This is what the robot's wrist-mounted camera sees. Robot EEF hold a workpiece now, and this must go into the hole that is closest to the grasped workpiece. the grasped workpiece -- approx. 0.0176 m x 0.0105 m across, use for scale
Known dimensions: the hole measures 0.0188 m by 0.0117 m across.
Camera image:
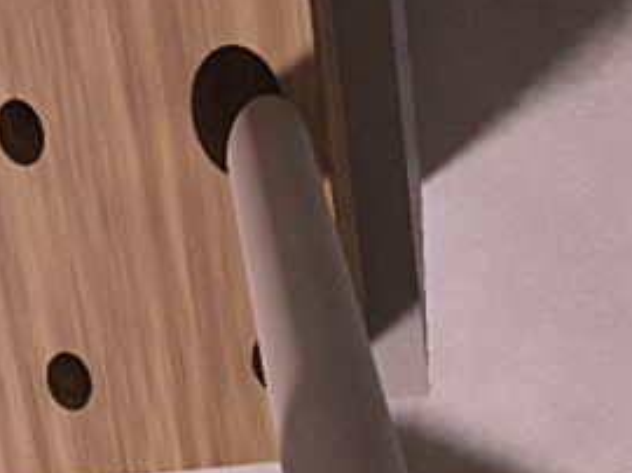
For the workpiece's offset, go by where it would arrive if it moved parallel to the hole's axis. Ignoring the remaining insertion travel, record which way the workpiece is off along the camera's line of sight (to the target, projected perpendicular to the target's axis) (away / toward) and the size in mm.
Away, 4.8 mm

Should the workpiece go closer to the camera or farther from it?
Closer

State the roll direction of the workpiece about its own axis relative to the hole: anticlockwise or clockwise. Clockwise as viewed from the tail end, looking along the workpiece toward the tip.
Clockwise

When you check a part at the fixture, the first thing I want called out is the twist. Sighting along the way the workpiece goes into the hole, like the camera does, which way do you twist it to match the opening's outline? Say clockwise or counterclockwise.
counterclockwise

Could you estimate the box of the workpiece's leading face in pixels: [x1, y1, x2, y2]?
[227, 94, 311, 217]

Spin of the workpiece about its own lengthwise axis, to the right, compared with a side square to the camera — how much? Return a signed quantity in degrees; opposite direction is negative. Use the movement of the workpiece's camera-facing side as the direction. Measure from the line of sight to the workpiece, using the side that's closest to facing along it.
9

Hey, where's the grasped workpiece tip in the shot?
(269, 157)

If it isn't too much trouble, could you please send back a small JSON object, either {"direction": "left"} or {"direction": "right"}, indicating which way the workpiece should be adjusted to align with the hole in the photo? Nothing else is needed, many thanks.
{"direction": "left"}

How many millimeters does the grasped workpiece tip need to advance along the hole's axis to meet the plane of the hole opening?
1.2 mm

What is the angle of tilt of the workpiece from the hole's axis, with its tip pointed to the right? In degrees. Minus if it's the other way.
-11

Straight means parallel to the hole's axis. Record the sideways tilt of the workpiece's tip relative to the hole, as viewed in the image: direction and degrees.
Left, 11°

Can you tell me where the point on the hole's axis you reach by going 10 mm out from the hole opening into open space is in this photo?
(230, 151)

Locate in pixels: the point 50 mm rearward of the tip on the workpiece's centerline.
(330, 418)

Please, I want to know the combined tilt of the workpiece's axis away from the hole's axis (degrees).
11°
